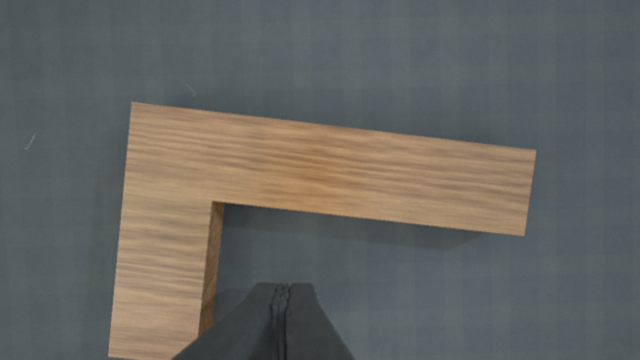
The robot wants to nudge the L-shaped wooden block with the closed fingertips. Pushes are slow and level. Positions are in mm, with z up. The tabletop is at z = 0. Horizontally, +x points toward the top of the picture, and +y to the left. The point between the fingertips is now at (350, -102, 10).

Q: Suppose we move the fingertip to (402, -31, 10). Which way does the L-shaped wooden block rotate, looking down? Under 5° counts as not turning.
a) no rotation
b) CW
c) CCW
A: b
